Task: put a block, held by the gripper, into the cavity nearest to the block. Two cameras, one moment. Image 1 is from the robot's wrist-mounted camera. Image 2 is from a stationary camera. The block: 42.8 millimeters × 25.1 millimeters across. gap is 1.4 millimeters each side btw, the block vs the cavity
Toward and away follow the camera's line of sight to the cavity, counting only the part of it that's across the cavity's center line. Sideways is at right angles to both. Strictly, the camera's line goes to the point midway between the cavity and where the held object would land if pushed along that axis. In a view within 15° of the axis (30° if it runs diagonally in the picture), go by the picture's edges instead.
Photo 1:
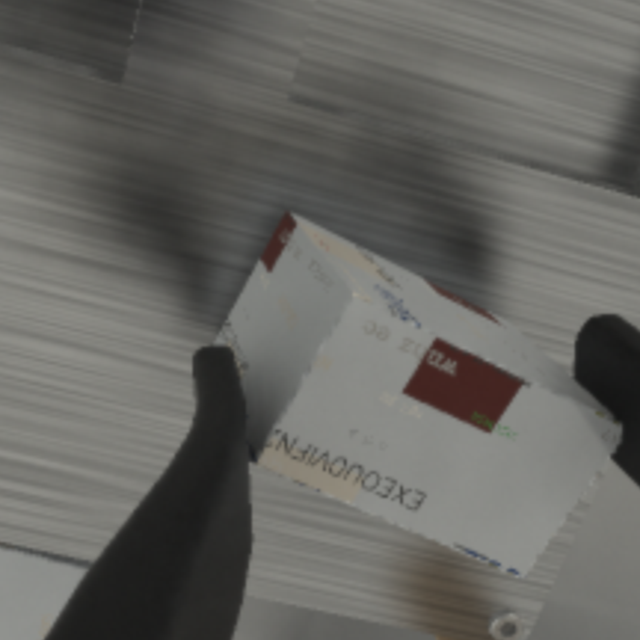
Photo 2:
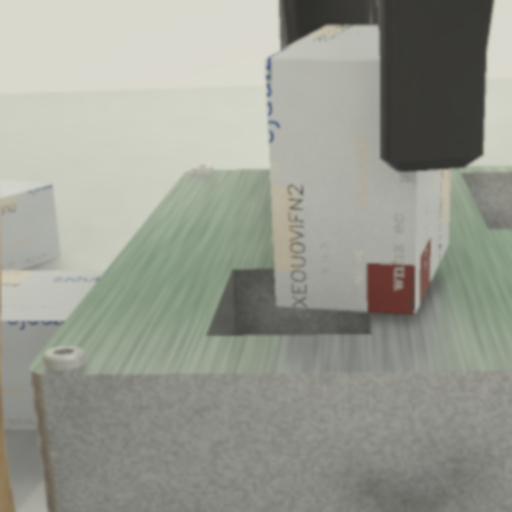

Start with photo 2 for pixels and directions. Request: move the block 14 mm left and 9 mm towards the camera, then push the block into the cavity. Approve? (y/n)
No. Tilt the block's rear end 4° away from the camera, pivoting on its leading end. Roll it 12° counterclockwise, as seen from its rear end. Then make that move, and slide it straight in.

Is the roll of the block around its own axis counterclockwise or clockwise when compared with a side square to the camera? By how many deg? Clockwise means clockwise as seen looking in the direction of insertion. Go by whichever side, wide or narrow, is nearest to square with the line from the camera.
12° clockwise

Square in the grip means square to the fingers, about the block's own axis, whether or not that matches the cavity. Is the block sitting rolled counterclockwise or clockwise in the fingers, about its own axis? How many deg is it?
31° clockwise

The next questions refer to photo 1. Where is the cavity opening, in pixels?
(383, 416)

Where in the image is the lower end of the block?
(360, 333)

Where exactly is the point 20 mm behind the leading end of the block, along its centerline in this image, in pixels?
(394, 379)

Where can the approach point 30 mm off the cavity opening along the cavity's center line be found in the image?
(427, 497)

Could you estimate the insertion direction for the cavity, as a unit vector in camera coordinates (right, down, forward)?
[-0.03, -0.39, 0.92]

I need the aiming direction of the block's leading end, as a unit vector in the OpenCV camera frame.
[-0.09, -0.40, 0.91]

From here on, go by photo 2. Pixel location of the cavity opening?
(295, 298)

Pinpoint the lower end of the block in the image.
(368, 274)

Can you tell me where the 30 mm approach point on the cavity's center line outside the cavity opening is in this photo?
(289, 132)

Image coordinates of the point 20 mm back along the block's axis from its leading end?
(367, 170)

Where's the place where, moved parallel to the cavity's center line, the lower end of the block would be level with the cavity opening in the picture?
(368, 284)

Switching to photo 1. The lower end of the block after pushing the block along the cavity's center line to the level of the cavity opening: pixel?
(358, 329)

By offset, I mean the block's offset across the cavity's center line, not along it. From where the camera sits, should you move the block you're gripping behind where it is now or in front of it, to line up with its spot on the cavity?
Behind

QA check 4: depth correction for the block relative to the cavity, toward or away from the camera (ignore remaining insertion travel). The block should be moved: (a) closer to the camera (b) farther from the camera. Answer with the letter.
b

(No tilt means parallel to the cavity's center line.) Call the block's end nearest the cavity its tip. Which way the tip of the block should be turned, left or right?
It should be turned to the right.

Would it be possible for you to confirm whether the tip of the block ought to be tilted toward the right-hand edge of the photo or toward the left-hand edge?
It ought to be tilted toward the right-hand edge.
